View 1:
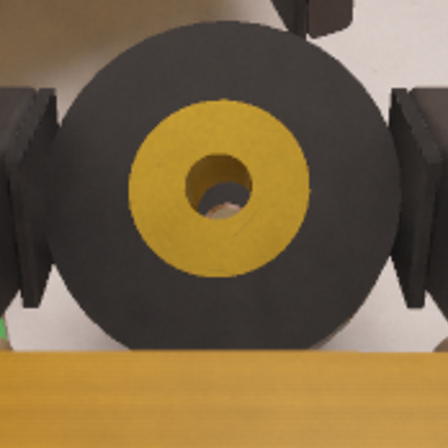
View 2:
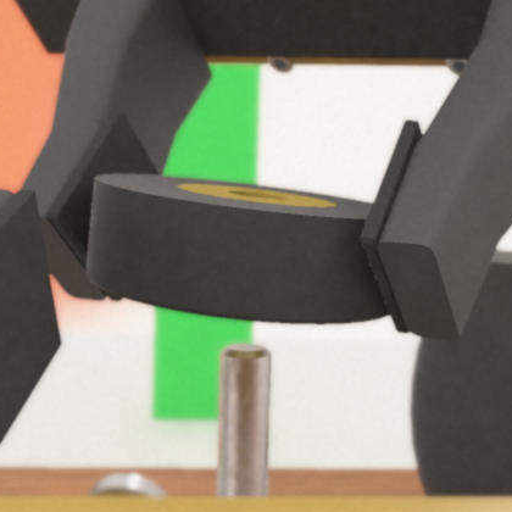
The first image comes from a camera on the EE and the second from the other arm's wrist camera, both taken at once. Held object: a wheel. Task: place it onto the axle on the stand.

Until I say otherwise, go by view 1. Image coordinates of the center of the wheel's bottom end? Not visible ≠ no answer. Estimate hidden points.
[227, 211]

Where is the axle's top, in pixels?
[227, 226]

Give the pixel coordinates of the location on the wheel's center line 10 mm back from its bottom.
[221, 193]

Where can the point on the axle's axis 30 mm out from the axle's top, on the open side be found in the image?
[228, 170]

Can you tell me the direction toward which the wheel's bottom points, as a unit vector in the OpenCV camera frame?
[0.10, 0.29, 0.95]

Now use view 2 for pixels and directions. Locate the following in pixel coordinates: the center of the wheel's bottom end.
[246, 290]

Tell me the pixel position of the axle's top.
[246, 347]

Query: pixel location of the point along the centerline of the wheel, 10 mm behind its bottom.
[254, 221]

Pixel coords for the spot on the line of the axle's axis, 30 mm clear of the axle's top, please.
[252, 136]

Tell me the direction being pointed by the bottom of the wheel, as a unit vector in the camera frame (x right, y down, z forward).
[-0.13, 0.98, 0.13]

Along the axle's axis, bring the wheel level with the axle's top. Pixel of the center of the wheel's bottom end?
[245, 347]

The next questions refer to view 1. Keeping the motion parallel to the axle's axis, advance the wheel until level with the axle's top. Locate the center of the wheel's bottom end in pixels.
[227, 224]

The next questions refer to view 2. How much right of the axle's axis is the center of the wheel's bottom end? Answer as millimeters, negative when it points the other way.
0

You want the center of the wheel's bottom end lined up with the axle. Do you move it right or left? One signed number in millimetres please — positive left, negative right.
0

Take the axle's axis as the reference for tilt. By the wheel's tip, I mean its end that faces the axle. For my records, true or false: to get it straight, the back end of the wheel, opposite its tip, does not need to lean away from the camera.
False

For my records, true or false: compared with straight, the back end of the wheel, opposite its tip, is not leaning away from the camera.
True

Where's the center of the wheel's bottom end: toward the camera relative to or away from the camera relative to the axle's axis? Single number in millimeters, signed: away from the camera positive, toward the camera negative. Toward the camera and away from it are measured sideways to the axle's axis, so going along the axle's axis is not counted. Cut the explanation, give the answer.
0

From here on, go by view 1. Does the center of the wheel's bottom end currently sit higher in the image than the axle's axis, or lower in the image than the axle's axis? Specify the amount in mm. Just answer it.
0 mm
